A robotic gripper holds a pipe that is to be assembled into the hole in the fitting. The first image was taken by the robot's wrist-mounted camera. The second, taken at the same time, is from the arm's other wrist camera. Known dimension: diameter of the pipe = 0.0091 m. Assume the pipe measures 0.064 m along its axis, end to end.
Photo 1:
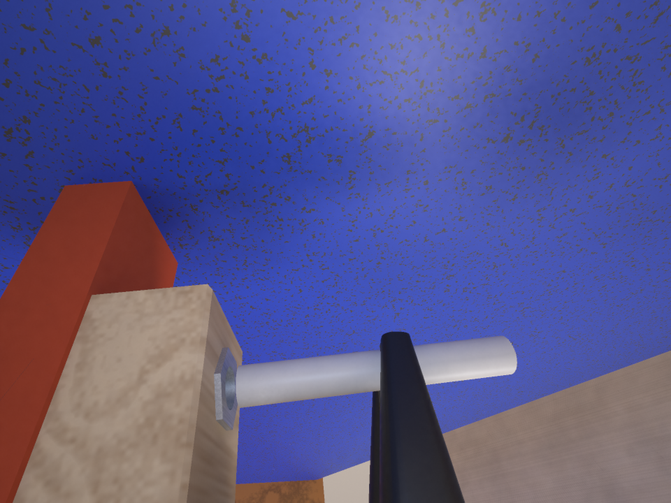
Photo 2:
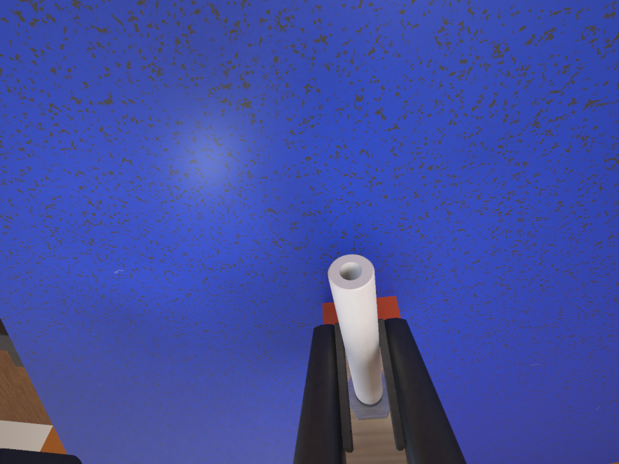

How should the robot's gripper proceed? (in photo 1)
It's lined up and straight, so guide it straight in.
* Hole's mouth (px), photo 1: (230, 387)
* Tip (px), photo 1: (240, 386)
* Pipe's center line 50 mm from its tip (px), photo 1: (451, 361)
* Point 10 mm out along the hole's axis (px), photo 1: (274, 382)
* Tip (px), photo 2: (368, 389)
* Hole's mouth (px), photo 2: (369, 392)
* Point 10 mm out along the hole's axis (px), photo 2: (367, 380)
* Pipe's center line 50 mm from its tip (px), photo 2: (356, 309)
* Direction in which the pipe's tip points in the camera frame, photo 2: [0.18, 0.70, 0.69]
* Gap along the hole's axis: 2.2 mm
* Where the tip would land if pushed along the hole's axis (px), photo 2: (368, 391)
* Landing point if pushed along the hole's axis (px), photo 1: (230, 387)
